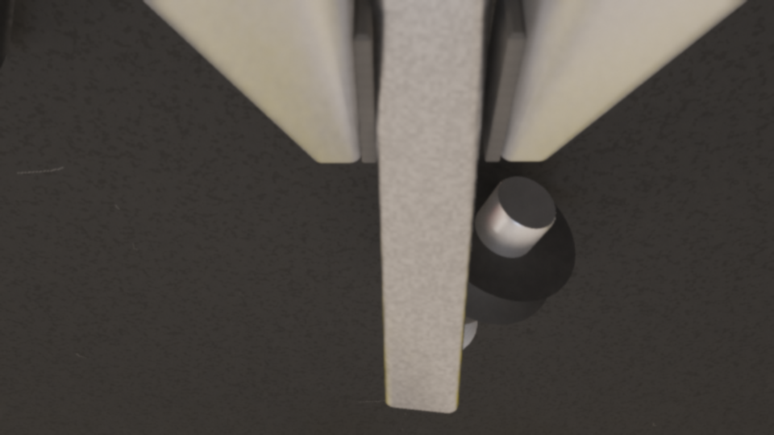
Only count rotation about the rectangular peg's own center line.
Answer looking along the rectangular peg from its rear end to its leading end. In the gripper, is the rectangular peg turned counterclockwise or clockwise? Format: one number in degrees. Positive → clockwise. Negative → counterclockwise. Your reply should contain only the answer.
7.6
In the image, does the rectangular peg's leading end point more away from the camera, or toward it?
away
